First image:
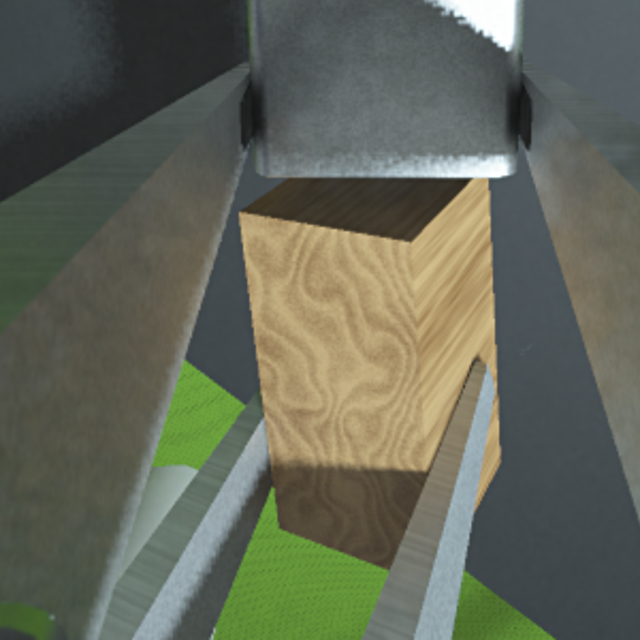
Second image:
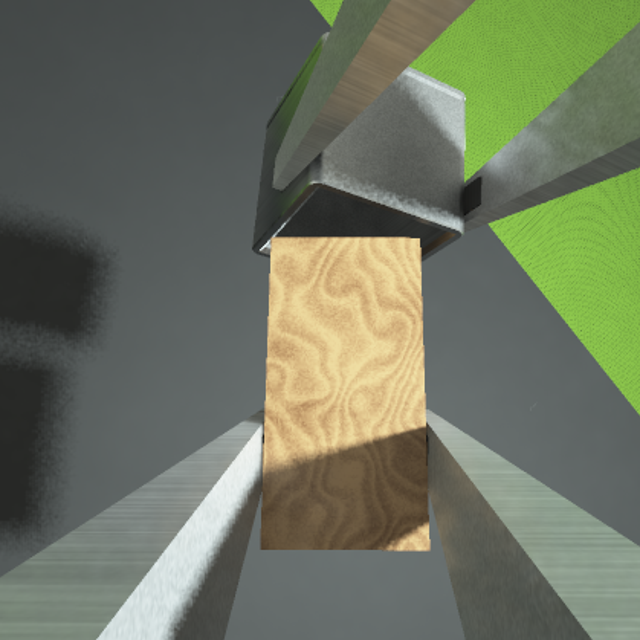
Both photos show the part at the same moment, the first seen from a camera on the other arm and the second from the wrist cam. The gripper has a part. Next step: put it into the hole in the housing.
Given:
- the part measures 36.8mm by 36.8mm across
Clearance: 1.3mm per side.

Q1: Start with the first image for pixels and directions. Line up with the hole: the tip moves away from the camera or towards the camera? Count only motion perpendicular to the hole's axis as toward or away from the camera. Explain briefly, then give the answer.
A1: The first image: tip at (368, 186), hole at (386, 131)
The second image: tip at (345, 268), hole at (352, 243)
Let g be the gap along the axis, d the offset away from the first image's camera, and s the offset to the right in the first image
s ≈ -3.6 mm
In the first image it looks 11.1 mm out along the axis: 0.94 g - 0.35 d = 11.1
In the second image it looks 6.8 mm out along the axis: 0.89 g + 0.41 d + 0.21 s = 6.8
Solving: g = 10.3 mm, d = -4.0 mm
Answer: away

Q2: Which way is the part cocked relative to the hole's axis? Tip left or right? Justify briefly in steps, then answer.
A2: Tip at (368, 186)
50 mm back along its center line: (386, 401)
If it were straight, that would be at (370, 401)
The difference has a component of 15.9 px right
At about 4.63 px/mm, that's 15.9 / 4.63 = 3.4 mm
Its rear end leans asin(3.4 / 50) = 4° that way, so its tip points left
Answer: left

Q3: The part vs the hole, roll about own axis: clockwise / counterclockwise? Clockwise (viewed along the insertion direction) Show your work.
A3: Across its tip, its midline runs from (291, 175) to (453, 199)
Matched to the hole, that would run from (277, 192) to (460, 180)
So it's rolled about 27° counterclockwise
Answer: counterclockwise

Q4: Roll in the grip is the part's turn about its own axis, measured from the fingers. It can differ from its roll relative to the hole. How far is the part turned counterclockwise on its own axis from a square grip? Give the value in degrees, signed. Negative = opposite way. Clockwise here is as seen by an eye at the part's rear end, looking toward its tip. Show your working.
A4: Across its tip, its midline runs from (291, 175) to (453, 199)
Square in the fingers, that would run from (291, 175) to (453, 199)
So it's rolled about 0°
Answer: 0

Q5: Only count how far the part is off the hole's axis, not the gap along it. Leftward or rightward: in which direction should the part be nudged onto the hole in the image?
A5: Rightward

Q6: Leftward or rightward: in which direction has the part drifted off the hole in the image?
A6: Leftward
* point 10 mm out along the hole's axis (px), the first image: (386, 177)
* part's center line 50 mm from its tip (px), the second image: (345, 449)
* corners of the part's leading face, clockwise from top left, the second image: (271, 237), (420, 237), (405, 292), (285, 292)
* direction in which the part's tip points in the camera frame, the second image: [0.00, -0.97, 0.25]
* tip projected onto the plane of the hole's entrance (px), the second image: (348, 234)
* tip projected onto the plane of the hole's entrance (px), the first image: (368, 138)

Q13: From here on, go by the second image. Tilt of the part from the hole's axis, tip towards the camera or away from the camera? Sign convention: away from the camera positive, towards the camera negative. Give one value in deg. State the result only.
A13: -1
